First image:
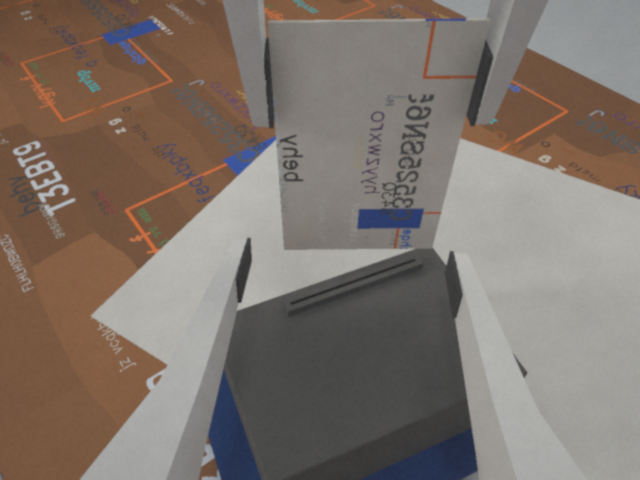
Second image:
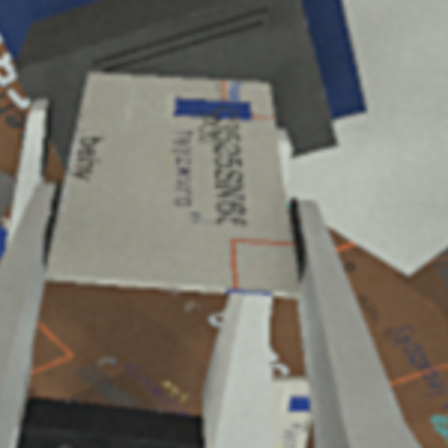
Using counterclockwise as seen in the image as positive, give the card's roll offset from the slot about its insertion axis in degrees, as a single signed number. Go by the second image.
-23
